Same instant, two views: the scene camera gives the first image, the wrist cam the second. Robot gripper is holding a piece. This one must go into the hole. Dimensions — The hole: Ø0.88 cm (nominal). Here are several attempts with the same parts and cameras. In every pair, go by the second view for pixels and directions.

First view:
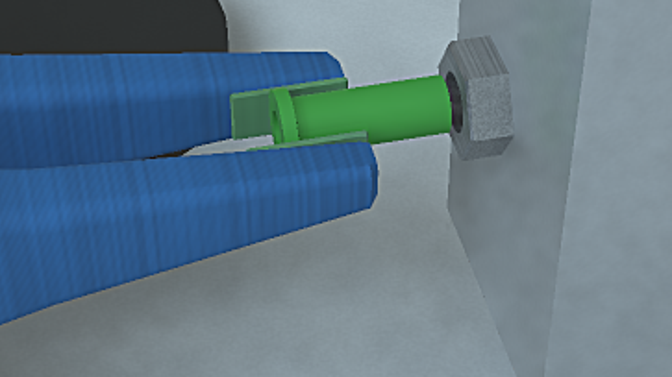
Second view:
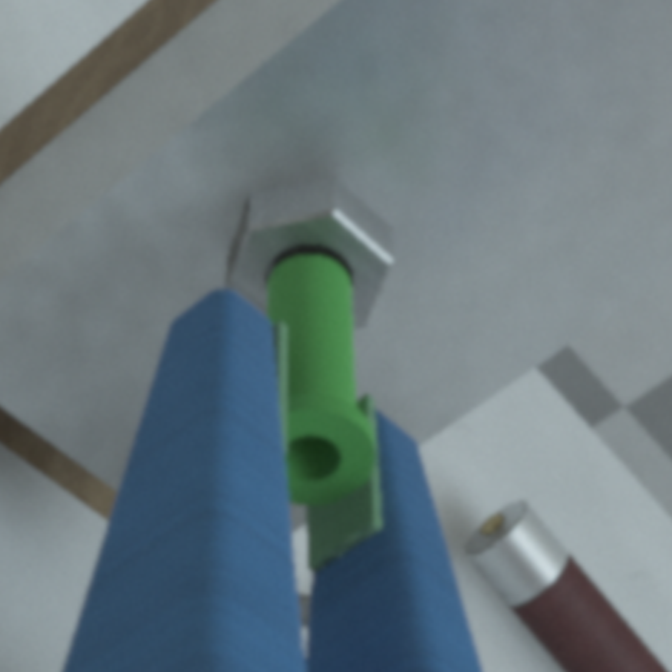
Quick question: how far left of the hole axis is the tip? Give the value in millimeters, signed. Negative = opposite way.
0

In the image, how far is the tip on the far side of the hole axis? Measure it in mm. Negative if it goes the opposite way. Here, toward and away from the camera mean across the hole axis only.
0

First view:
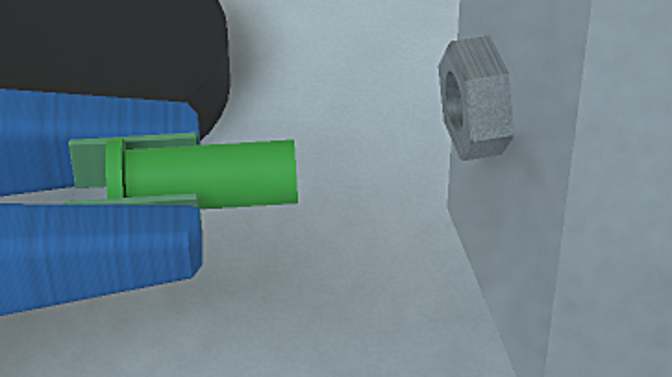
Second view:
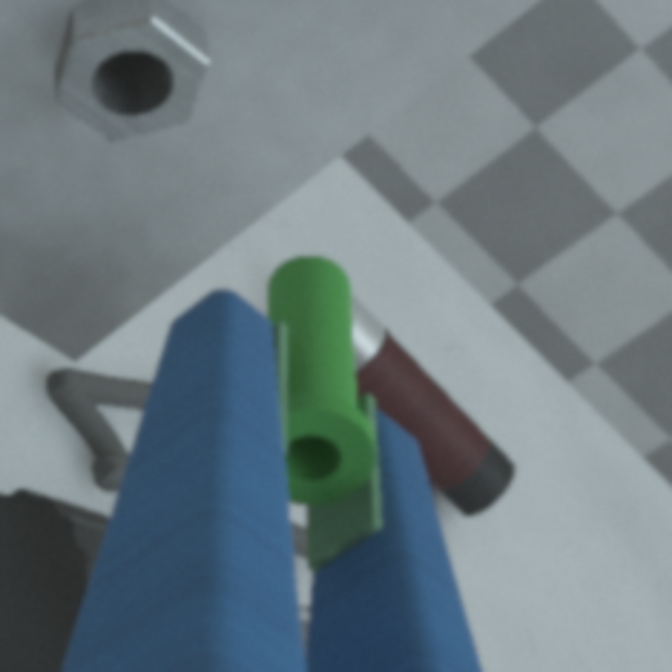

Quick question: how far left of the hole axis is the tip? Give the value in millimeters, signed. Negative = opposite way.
-15

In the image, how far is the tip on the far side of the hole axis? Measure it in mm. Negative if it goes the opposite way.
9
